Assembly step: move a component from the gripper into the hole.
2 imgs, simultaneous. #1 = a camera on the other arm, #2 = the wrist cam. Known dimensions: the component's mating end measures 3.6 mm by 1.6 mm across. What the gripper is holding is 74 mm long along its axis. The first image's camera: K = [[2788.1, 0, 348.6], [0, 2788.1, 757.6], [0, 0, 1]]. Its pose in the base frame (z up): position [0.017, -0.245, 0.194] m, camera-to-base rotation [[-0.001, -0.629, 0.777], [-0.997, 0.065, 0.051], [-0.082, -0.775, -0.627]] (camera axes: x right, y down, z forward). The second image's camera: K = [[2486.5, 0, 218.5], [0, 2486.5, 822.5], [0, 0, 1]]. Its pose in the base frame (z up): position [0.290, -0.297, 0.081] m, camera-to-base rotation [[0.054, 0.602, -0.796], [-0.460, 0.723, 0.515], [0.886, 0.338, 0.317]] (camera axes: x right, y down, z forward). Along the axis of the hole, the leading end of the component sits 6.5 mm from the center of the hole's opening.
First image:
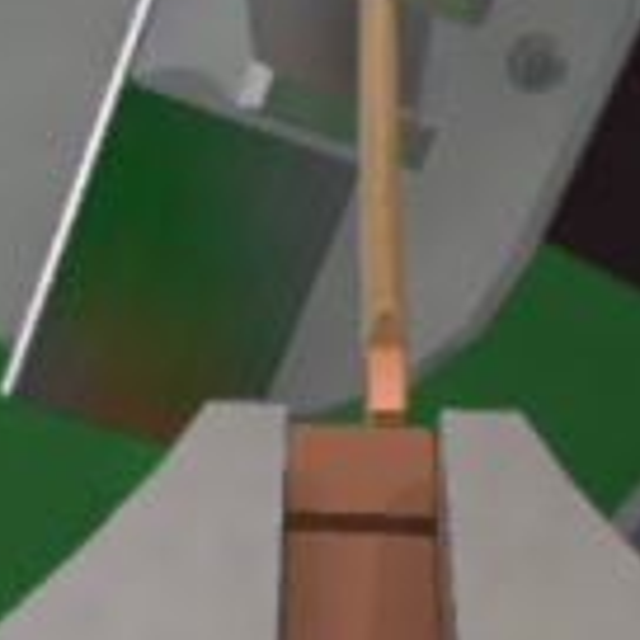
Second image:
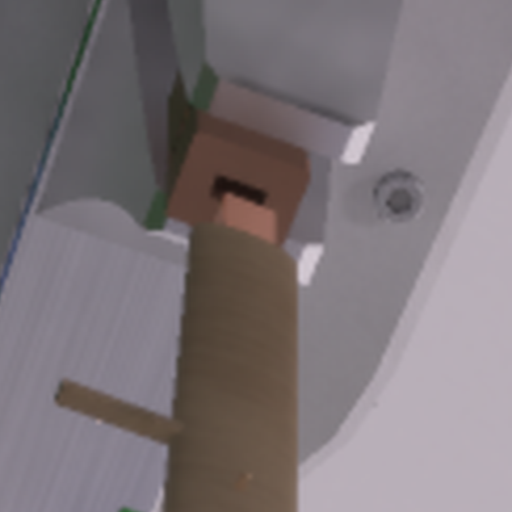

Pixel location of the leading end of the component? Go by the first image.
[385, 441]
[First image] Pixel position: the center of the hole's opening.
[356, 509]
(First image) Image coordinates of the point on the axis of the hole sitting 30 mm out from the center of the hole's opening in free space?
[356, 224]
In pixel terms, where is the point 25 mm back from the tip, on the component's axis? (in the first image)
[381, 232]
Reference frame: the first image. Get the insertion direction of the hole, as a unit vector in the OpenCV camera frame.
[0.00, 0.59, -0.81]
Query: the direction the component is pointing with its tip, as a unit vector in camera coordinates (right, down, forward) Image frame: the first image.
[0.00, 0.56, -0.83]
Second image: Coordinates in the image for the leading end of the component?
[246, 212]
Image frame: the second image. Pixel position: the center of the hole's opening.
[238, 194]
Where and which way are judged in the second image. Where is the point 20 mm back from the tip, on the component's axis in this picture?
[240, 333]
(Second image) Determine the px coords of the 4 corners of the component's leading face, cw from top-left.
[225, 191], [275, 211], [266, 232], [217, 212]
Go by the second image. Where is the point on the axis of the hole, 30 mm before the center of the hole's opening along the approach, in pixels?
[246, 383]
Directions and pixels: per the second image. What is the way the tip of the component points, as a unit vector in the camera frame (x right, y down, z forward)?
[0.03, -0.57, 0.82]
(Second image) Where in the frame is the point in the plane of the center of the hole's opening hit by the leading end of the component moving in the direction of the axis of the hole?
[244, 176]
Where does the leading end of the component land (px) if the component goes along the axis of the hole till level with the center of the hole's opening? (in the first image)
[387, 512]
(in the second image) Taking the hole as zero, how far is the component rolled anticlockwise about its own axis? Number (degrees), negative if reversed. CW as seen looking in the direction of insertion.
-1.2
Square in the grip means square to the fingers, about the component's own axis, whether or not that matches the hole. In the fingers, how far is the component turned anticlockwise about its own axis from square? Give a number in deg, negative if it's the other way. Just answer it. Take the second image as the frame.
-20.2
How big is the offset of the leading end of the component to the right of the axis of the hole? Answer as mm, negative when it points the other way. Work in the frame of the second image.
+0.5
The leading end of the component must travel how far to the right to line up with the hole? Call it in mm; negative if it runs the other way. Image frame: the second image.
-0.5
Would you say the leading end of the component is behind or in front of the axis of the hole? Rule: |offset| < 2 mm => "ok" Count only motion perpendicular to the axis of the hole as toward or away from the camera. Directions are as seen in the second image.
ok
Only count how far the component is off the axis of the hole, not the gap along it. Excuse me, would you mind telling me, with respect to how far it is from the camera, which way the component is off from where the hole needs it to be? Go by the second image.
Too near the camera
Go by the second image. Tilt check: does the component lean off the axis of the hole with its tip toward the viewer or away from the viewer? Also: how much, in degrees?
away, 1.0 degrees
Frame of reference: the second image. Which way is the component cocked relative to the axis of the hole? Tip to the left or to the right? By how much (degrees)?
right, 2.2 degrees
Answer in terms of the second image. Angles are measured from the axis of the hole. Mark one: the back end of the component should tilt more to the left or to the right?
right
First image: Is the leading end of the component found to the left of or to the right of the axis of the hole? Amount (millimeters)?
right, 1.4 mm
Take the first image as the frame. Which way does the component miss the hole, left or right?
right
